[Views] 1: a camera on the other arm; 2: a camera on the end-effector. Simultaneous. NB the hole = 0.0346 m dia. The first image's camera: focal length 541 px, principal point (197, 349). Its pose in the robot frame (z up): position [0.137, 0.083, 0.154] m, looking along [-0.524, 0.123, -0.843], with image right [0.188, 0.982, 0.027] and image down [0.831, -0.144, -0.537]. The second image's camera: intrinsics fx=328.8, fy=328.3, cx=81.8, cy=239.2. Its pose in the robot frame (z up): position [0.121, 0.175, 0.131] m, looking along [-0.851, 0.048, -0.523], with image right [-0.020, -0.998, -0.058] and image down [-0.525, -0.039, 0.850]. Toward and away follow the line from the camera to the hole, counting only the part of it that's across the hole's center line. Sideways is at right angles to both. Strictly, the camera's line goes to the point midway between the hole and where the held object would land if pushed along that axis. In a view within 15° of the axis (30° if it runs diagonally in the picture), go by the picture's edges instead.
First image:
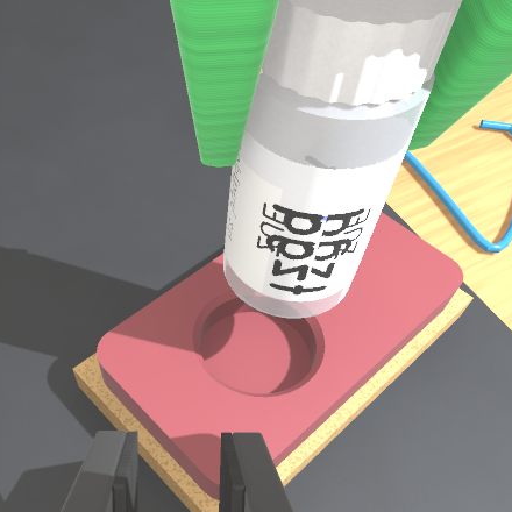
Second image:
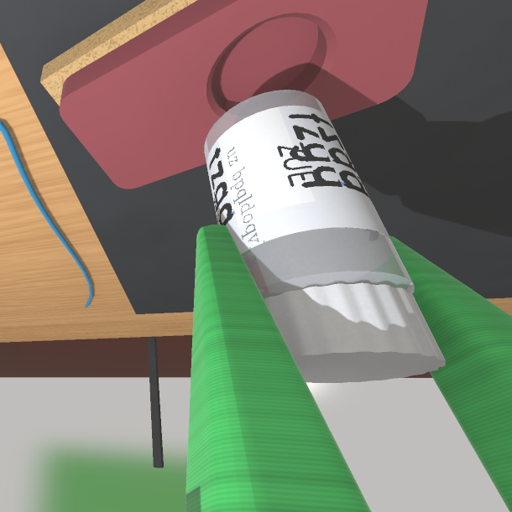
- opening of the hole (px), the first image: (258, 338)
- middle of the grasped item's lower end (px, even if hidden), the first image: (285, 271)
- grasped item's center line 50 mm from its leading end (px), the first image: (330, 91)
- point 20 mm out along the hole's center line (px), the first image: (268, 295)
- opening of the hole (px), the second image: (267, 76)
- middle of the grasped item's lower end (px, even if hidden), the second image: (259, 134)
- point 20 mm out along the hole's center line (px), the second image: (282, 115)
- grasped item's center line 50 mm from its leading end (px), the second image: (307, 281)
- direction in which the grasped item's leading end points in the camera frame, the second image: [0.06, -0.85, 0.52]
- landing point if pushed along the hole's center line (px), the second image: (244, 88)
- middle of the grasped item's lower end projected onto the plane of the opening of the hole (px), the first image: (273, 322)
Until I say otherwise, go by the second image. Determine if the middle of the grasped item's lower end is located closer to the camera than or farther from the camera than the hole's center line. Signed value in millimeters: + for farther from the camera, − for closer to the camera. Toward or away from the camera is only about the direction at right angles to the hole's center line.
+0.3
